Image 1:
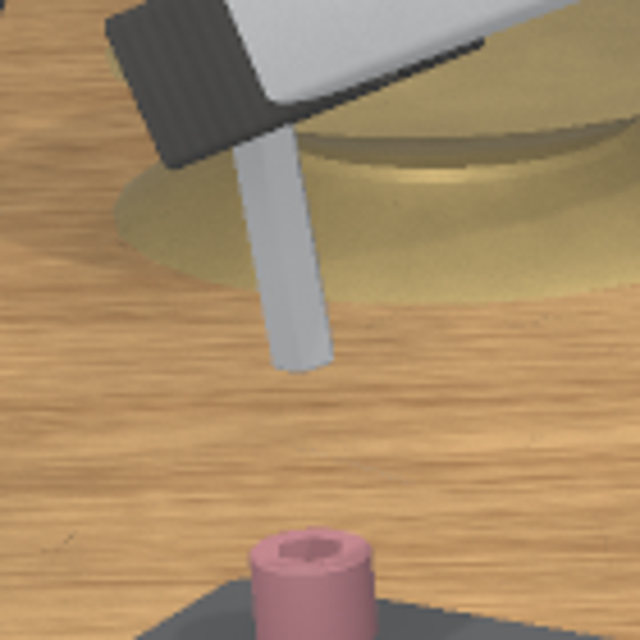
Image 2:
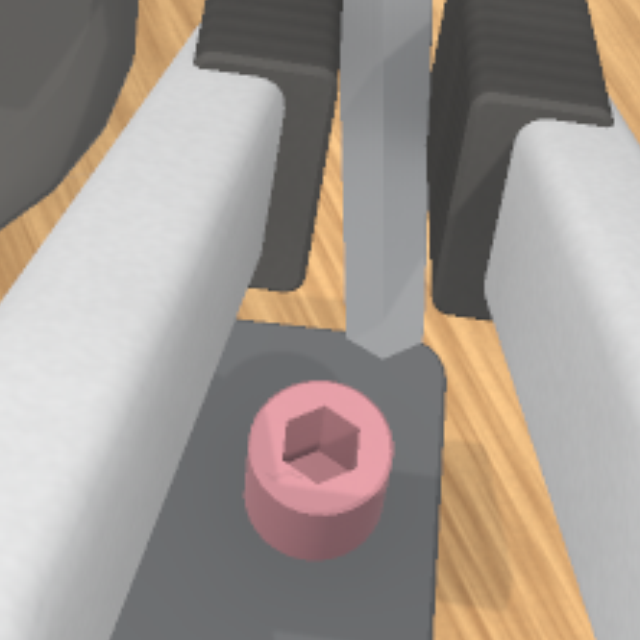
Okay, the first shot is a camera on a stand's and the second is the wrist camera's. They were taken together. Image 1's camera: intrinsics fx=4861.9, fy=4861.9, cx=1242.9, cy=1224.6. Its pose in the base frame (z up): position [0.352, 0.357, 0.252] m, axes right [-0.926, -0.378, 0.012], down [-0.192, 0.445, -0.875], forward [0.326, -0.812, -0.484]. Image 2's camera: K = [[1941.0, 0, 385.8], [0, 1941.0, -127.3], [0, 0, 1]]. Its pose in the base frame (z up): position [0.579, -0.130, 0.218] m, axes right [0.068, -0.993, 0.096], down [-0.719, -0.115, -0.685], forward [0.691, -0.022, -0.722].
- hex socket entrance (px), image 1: [310, 549]
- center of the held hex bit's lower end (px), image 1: [304, 361]
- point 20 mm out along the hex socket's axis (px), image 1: [297, 397]
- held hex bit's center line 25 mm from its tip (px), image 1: [269, 170]
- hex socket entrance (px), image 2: [321, 444]
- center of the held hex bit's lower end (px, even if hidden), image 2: [385, 324]
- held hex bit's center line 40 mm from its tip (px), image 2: [386, 52]
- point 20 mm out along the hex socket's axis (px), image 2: [336, 347]
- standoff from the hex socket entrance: 23.0 mm
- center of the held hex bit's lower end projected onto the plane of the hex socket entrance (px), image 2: [365, 436]
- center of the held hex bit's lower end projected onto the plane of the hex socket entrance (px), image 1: [319, 535]

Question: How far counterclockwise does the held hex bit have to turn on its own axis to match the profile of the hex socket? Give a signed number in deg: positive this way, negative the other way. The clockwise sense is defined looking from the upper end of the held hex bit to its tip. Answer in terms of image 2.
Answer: 0

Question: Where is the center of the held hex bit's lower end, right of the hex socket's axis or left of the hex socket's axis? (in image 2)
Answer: right

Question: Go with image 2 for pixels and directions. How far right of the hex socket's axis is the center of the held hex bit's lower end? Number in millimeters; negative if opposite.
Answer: 4.4

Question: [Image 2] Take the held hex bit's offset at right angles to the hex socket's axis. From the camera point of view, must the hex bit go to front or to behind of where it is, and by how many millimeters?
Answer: To front, 1.7 mm

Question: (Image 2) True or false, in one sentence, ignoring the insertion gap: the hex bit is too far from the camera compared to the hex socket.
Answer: True, it is too far from the camera.
